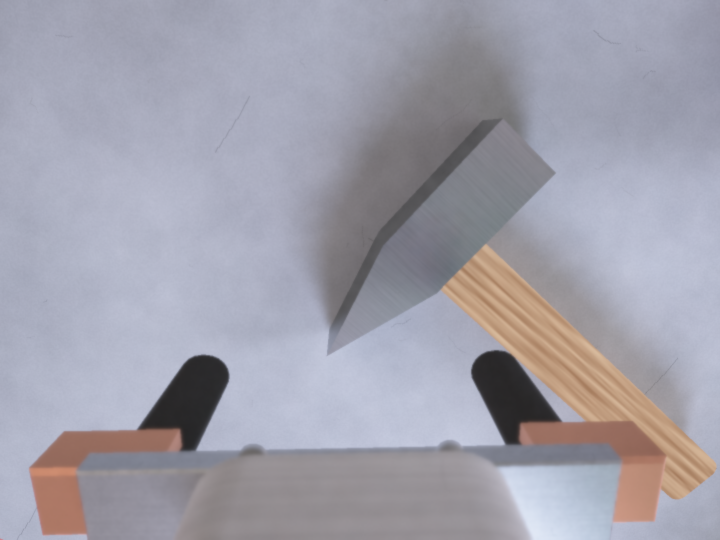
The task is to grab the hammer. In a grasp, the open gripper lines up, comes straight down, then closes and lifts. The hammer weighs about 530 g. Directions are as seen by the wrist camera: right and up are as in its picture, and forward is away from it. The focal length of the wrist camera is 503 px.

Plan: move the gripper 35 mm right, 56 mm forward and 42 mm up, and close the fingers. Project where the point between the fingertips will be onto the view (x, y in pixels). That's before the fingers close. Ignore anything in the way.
[439, 240]

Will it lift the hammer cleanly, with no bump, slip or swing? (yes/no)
yes
